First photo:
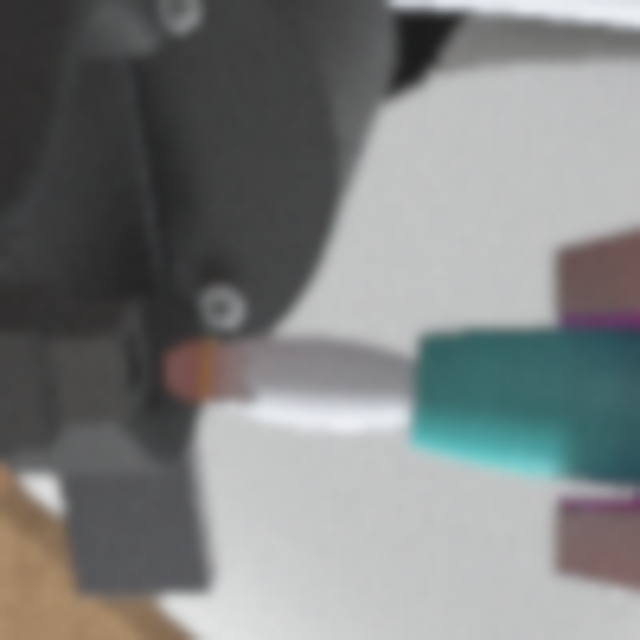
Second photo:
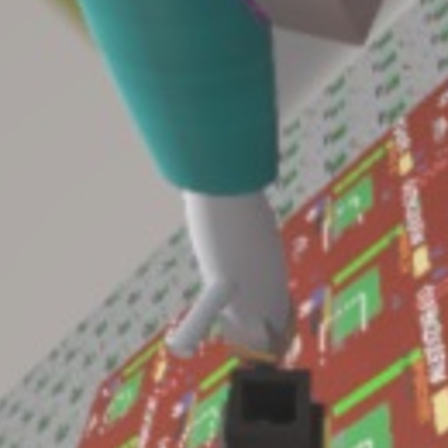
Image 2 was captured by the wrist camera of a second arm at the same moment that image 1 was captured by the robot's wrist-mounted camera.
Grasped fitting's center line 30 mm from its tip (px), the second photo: [181, 36]
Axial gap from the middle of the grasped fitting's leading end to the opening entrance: 3.4 mm
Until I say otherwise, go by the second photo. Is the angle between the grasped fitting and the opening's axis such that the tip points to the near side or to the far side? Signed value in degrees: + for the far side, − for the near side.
-1
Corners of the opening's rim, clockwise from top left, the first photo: [135, 320], [143, 374], [131, 400], [123, 344]
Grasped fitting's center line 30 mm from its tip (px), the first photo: [531, 399]
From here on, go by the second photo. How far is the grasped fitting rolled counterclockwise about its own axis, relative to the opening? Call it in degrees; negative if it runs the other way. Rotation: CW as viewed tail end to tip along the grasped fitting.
-23
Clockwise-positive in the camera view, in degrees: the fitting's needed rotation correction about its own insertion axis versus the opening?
-23°
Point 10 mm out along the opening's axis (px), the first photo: [250, 354]
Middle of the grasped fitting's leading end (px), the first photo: [168, 368]
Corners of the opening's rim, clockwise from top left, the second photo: [244, 378], [297, 380], [295, 422], [240, 421]
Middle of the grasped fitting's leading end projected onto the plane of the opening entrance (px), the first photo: [128, 370]
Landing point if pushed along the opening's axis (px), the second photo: [269, 383]
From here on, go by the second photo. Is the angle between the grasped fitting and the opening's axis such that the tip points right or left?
Right
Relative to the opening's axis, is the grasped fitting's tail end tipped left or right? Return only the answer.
Left
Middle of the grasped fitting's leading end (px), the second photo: [268, 359]
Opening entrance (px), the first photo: [133, 360]
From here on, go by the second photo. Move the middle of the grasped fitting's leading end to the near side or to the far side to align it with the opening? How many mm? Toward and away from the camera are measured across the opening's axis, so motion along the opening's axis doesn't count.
Near side, 2.0 mm
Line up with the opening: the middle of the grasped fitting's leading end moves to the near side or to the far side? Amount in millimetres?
Near side, 2.0 mm
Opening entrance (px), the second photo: [269, 400]
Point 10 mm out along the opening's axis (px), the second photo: [265, 325]
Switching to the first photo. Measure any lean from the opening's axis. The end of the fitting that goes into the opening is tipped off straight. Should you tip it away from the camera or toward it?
away
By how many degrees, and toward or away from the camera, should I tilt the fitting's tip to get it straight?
3 degrees, away from the camera.
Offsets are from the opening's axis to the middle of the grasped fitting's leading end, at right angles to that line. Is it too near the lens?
Yes
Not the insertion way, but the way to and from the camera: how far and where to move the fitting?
1.8 mm farther from the camera
